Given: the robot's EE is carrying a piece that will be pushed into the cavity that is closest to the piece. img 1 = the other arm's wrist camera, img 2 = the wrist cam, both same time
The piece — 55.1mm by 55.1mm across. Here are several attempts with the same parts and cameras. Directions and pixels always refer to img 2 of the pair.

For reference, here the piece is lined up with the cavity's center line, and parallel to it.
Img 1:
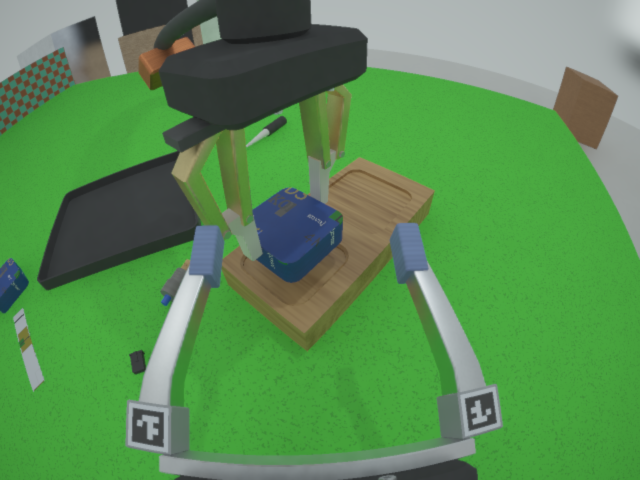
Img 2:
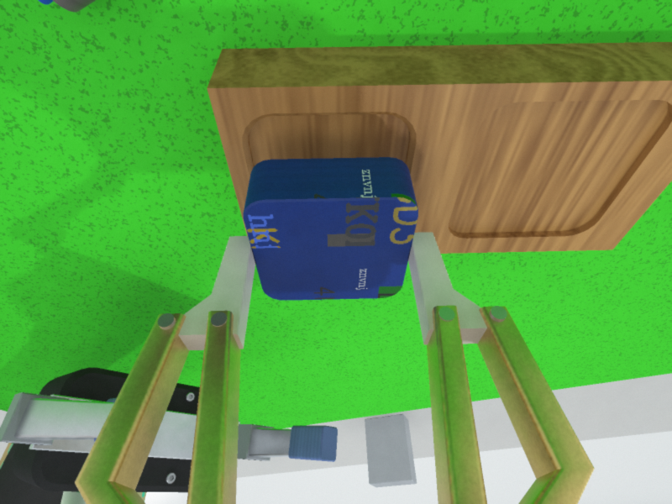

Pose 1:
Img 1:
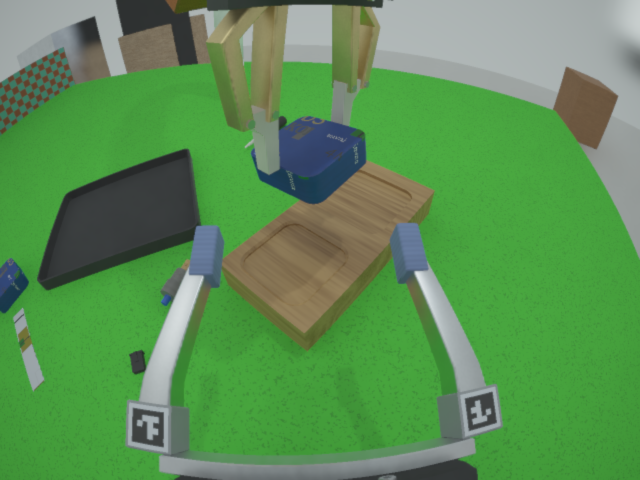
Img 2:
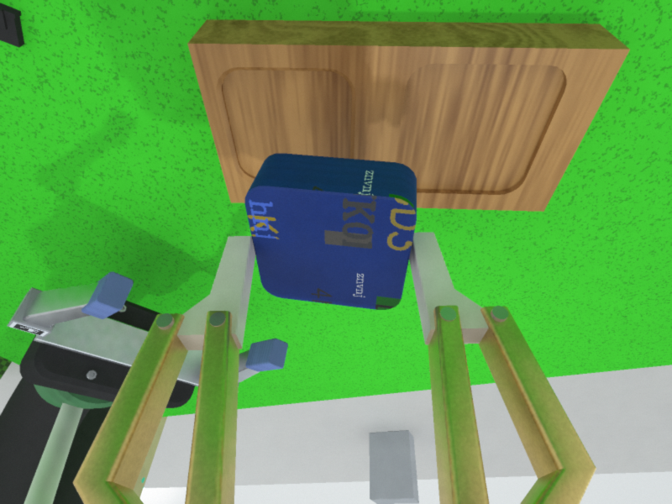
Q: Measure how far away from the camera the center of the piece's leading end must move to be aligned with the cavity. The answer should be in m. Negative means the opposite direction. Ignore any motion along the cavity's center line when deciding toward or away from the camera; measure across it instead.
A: 0.0068
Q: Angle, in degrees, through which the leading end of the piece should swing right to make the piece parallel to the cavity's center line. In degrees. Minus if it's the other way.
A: -6
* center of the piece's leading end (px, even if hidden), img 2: [337, 219]

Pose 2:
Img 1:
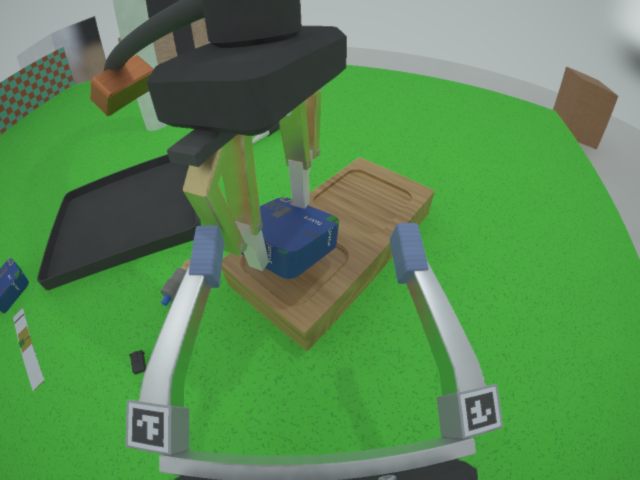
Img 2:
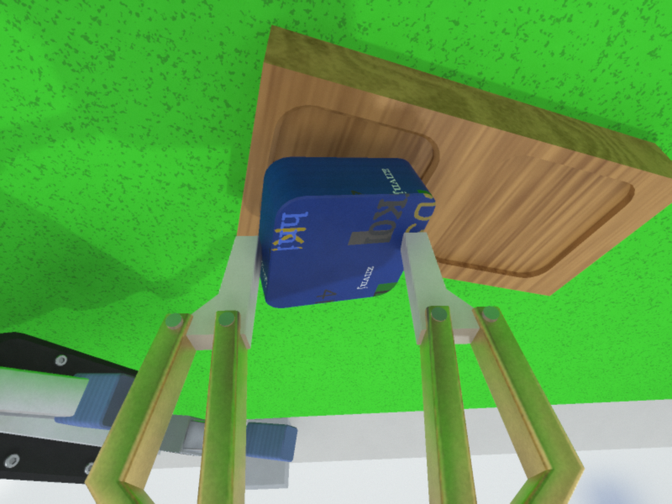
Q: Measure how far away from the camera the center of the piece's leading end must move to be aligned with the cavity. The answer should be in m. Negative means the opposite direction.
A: 0.0018
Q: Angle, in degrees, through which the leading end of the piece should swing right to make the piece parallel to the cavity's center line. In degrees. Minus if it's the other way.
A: 16
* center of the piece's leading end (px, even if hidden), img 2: [330, 217]

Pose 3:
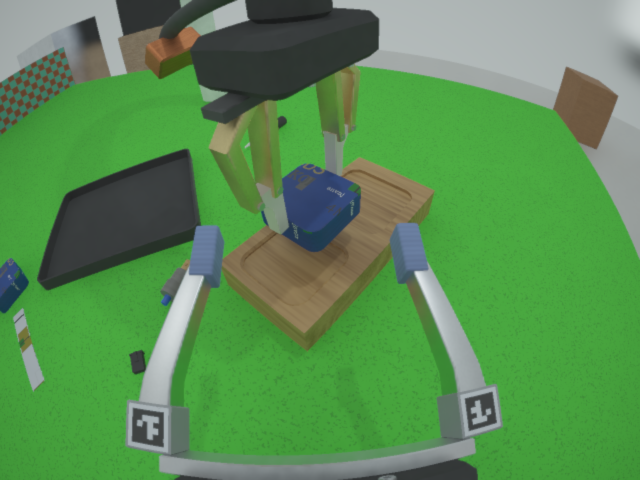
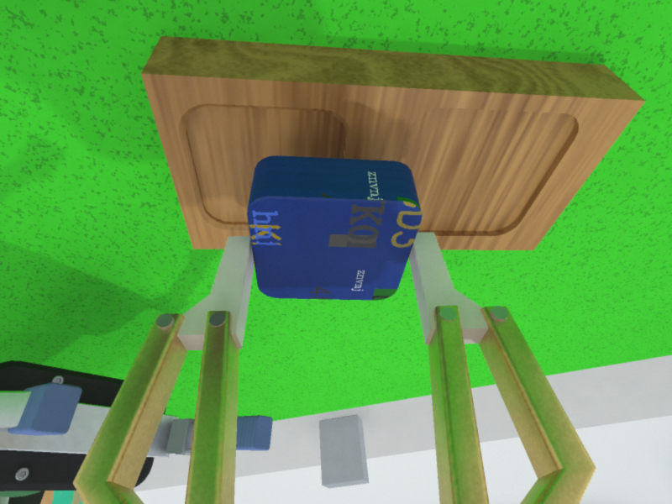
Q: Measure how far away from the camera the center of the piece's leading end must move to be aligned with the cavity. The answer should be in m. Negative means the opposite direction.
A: 0.0018
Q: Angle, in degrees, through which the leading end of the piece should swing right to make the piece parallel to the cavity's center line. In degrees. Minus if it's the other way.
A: -3
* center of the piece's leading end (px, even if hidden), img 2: [330, 216]

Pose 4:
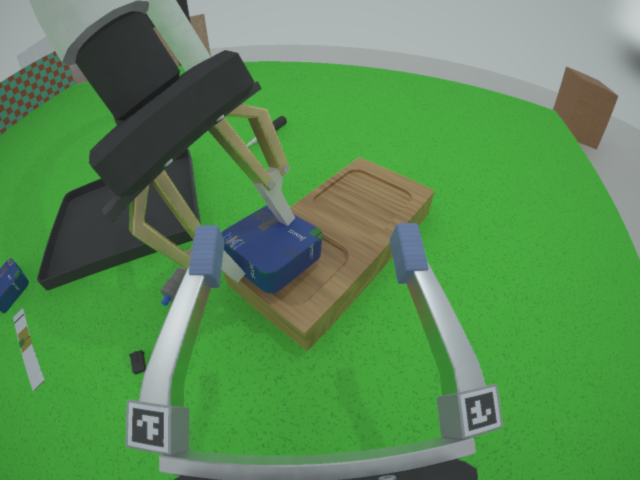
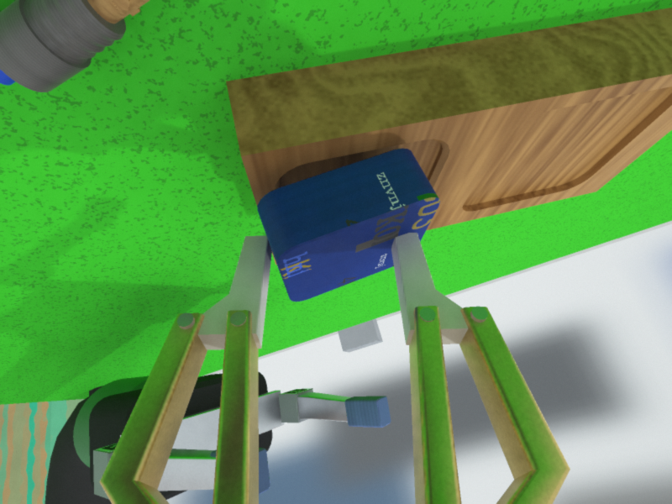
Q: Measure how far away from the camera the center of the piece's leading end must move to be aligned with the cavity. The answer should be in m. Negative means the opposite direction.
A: 0.0120
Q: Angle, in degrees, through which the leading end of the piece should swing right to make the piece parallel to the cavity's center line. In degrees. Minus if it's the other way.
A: 7
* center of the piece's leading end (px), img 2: [335, 210]

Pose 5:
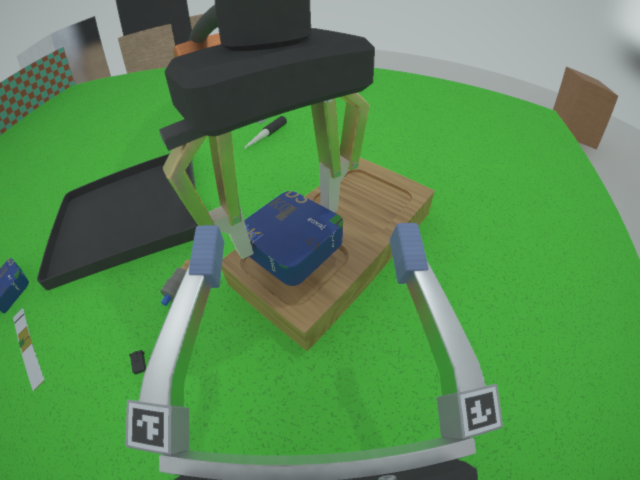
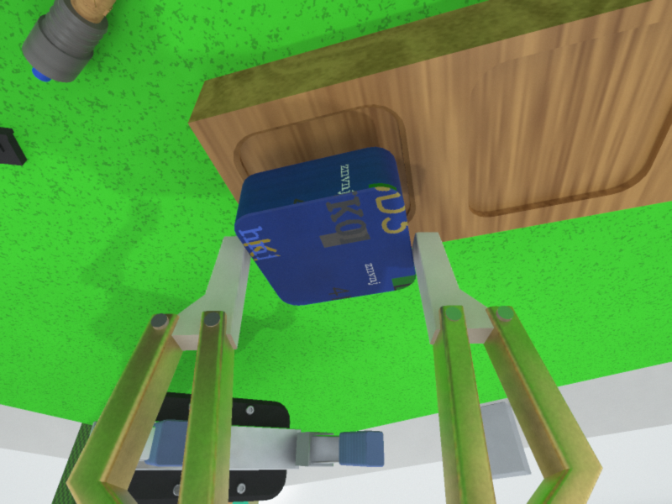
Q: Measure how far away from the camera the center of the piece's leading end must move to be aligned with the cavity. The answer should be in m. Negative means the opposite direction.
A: -0.0004
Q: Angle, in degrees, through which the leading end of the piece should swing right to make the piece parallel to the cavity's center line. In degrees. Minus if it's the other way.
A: 0
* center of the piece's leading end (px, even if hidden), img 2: [331, 216]
